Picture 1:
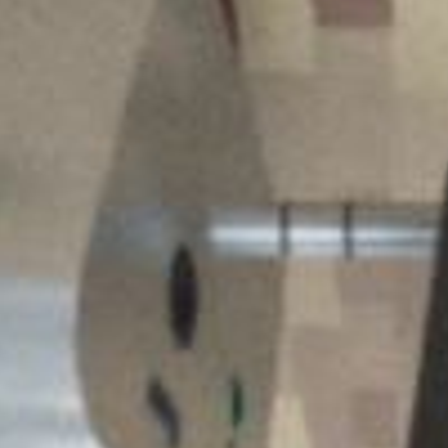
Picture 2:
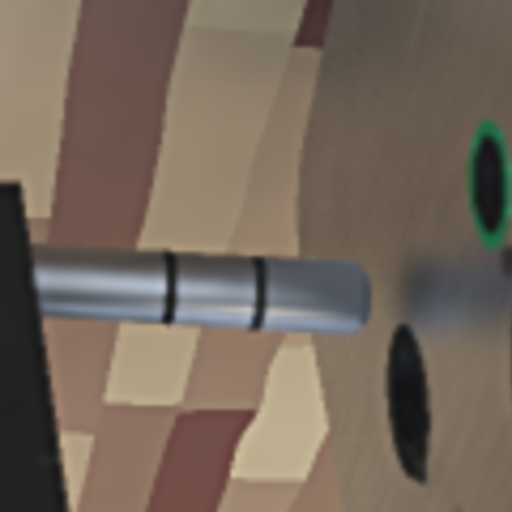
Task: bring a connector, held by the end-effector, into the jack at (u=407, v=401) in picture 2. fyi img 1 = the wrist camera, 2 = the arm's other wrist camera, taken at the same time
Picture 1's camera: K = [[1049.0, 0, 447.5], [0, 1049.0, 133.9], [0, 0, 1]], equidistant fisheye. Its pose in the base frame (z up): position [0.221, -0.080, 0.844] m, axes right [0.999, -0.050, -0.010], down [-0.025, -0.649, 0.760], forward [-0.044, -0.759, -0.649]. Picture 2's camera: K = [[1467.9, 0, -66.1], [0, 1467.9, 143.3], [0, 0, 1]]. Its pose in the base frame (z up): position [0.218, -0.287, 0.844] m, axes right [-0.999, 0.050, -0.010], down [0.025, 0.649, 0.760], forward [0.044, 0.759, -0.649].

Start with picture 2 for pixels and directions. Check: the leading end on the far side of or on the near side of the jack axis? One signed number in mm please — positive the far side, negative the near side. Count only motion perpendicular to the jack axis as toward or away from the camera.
5.3
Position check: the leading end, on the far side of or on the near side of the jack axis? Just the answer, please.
Far side
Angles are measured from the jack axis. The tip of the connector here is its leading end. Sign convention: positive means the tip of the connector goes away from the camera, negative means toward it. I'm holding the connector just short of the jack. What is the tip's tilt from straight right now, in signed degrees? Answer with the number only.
2.9
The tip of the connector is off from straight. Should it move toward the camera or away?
toward
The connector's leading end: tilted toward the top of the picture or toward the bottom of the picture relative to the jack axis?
Down
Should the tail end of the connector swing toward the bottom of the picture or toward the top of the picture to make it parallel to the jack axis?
Down
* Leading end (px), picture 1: x=209, y=228
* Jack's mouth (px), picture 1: x=183, y=297
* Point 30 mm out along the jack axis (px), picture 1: x=442, y=296
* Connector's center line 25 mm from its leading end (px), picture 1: x=415, y=229
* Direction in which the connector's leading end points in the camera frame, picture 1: [-1.00, 0.00, -0.04]
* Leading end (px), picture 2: x=364, y=299
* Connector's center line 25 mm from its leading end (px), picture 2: x=72, y=282
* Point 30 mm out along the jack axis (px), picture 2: x=37, y=407
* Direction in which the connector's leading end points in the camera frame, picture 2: [1.00, 0.06, -0.01]
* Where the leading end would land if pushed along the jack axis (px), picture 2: x=384, y=298
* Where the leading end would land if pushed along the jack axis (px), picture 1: x=196, y=228
